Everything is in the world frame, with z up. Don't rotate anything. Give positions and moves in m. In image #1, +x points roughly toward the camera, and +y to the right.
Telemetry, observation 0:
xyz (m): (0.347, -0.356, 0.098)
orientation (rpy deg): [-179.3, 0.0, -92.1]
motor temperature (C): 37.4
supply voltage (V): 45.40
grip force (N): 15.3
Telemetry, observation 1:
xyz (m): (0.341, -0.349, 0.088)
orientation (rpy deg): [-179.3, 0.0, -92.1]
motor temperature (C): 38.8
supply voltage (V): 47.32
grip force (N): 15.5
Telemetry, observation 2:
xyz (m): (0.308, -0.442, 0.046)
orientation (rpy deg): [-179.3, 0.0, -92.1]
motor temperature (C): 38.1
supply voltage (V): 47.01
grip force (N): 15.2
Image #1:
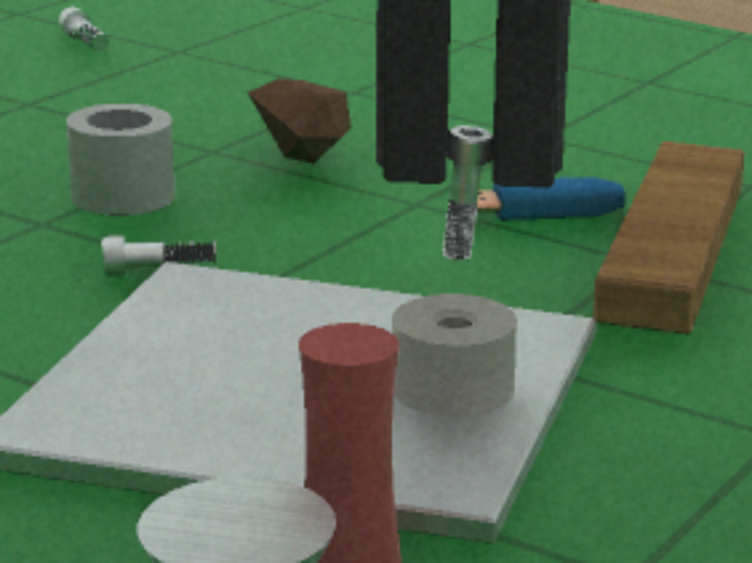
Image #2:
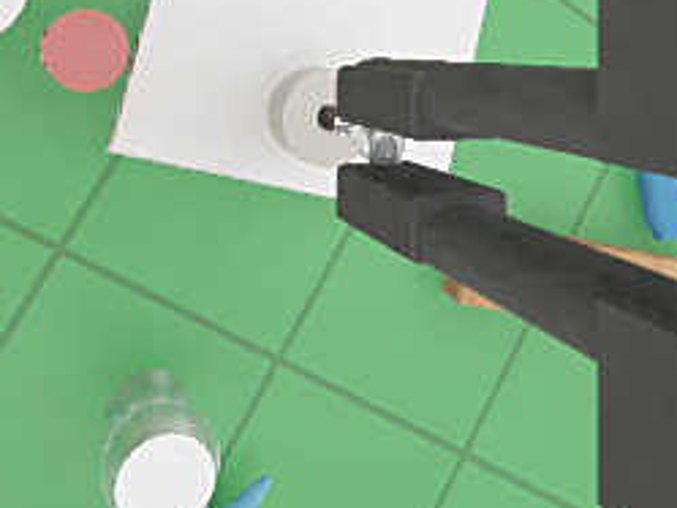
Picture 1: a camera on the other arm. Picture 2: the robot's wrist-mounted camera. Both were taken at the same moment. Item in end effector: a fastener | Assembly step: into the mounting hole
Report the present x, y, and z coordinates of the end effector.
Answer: (0.308, -0.442, 0.046)
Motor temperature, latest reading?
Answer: 38.1 C
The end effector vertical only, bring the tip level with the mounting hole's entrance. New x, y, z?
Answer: (0.308, -0.442, 0.034)
